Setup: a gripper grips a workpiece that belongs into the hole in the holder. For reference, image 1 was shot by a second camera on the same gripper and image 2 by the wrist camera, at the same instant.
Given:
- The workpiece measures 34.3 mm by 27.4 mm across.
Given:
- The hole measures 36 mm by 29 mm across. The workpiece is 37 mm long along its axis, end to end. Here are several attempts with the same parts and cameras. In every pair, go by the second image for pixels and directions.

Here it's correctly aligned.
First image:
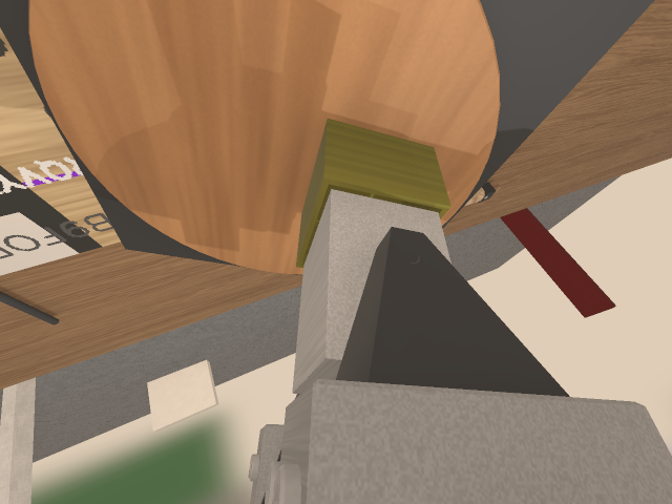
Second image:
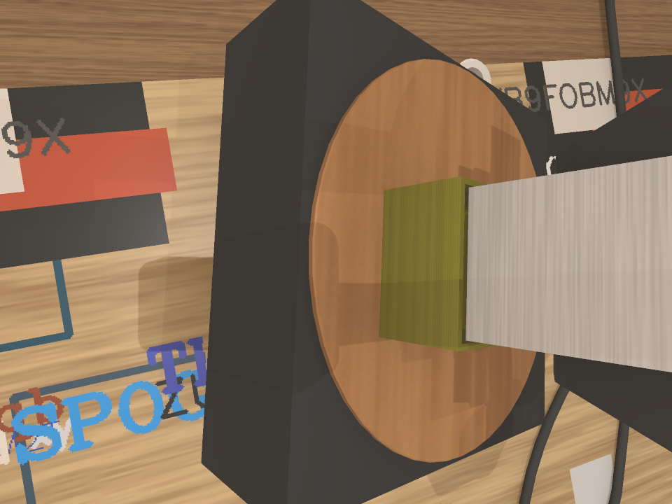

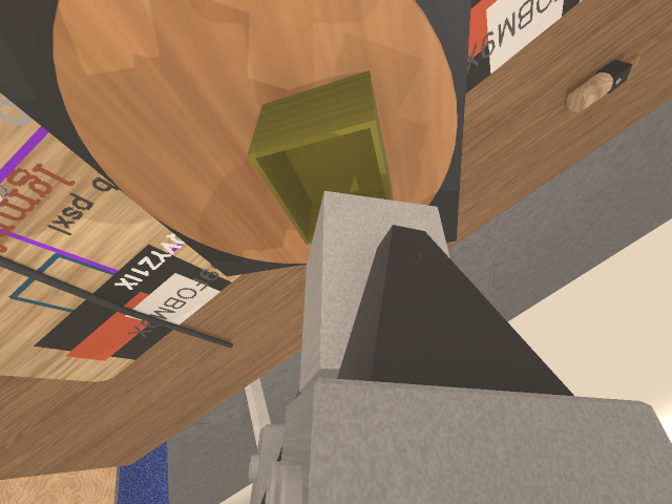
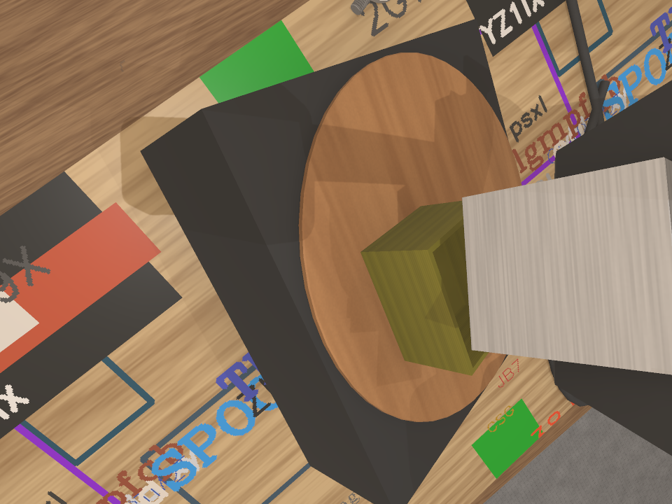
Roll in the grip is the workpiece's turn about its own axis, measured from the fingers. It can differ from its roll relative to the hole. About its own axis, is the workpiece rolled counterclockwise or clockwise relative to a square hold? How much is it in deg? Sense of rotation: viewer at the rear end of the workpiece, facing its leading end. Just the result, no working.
counterclockwise, 4°
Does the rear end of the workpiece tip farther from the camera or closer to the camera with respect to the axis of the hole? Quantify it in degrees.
closer, 2°
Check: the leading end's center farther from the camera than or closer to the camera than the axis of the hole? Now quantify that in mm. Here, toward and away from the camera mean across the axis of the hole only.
closer, 9.7 mm
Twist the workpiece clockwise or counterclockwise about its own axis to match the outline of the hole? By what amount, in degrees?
counterclockwise, 29°
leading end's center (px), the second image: (498, 271)
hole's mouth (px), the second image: (479, 283)
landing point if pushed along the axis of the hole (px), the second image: (459, 270)
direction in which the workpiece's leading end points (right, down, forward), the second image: [-0.63, 0.07, 0.77]
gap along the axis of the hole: 10.9 mm

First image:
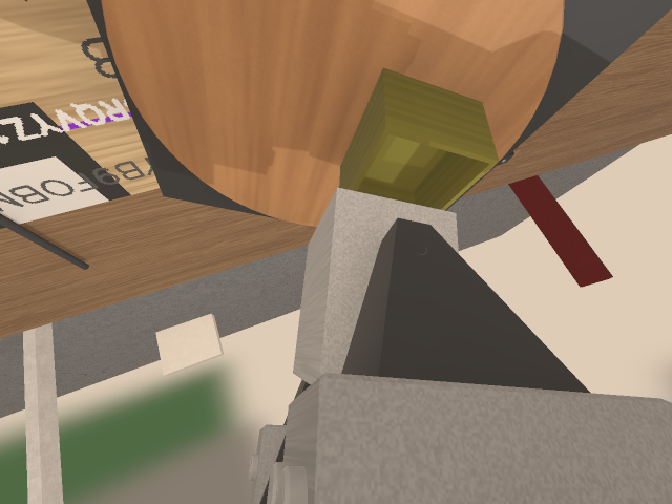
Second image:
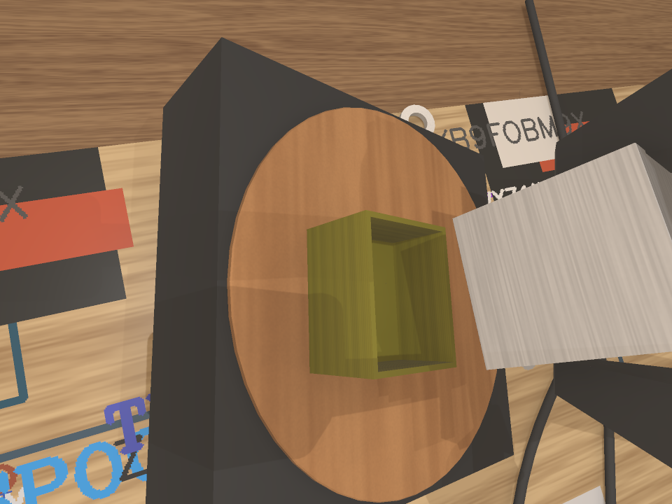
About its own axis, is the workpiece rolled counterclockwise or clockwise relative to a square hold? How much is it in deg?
0°
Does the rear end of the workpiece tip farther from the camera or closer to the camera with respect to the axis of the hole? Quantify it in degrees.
0°
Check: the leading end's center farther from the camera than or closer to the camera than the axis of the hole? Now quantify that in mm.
farther, 12.2 mm
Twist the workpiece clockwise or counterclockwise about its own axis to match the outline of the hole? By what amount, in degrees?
clockwise, 1°
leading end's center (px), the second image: (499, 291)
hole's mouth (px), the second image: (414, 293)
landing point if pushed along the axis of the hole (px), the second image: (443, 296)
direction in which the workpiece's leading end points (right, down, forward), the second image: [-0.63, 0.29, 0.72]
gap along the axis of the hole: 16.4 mm

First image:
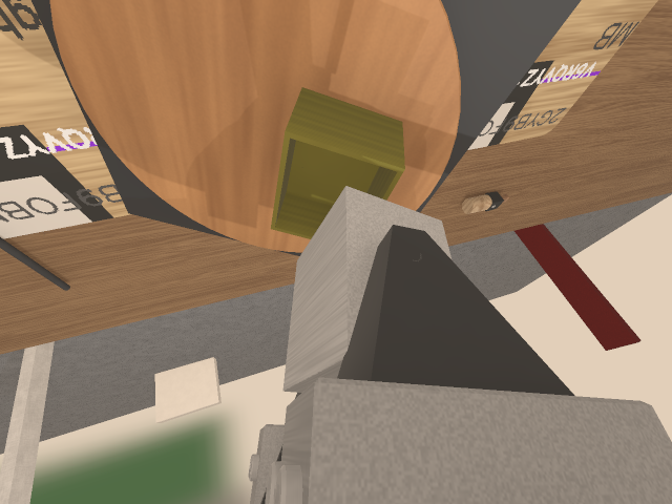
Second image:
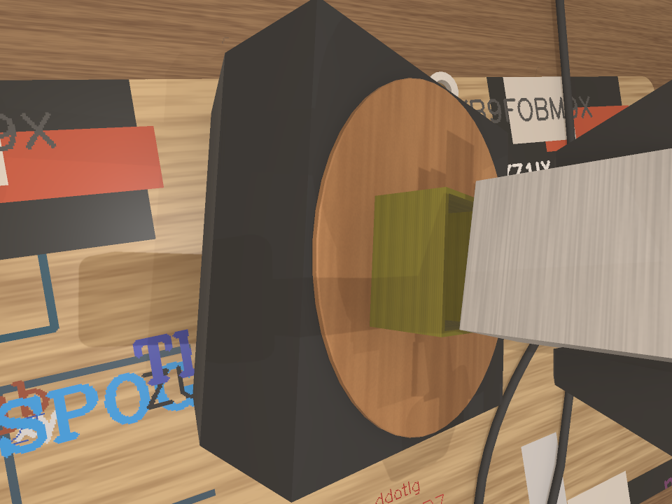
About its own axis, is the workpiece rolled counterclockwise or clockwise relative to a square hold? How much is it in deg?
clockwise, 9°
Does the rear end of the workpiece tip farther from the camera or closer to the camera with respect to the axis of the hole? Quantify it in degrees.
closer, 6°
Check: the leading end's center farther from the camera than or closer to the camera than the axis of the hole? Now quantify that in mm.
closer, 11.5 mm
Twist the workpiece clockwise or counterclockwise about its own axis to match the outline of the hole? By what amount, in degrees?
counterclockwise, 9°
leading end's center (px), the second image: (497, 265)
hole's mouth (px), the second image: (471, 264)
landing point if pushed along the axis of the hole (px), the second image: (452, 265)
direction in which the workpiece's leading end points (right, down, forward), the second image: [-0.65, 0.02, 0.76]
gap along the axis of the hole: 12.2 mm

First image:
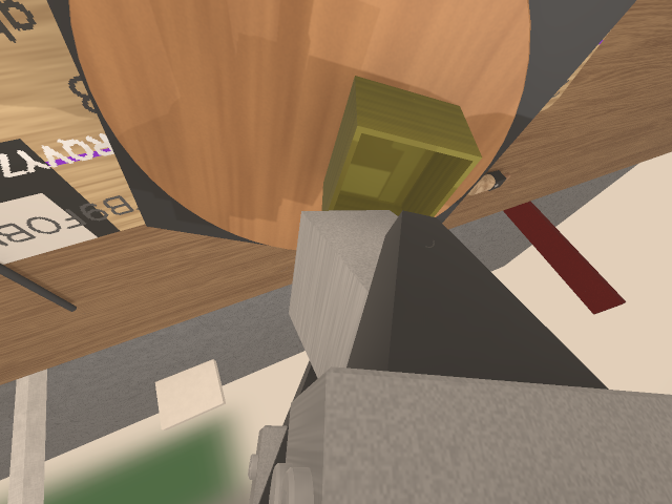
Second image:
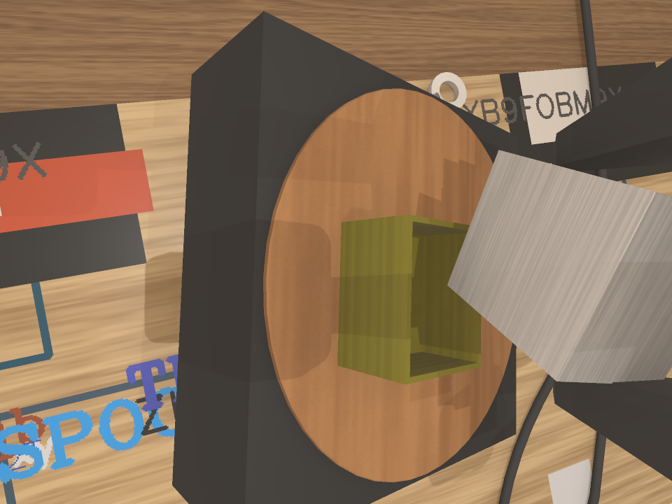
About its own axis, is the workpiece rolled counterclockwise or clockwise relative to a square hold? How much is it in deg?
clockwise, 5°
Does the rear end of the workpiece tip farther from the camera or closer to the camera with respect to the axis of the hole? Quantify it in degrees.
closer, 23°
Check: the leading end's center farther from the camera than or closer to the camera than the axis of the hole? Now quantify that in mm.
farther, 11.3 mm
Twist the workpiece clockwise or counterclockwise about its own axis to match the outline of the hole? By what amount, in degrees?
counterclockwise, 1°
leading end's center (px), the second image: (515, 230)
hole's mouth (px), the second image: (447, 297)
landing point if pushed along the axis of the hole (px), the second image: (471, 232)
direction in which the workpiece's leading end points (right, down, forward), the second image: [-0.28, -0.38, 0.88]
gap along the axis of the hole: 12.4 mm
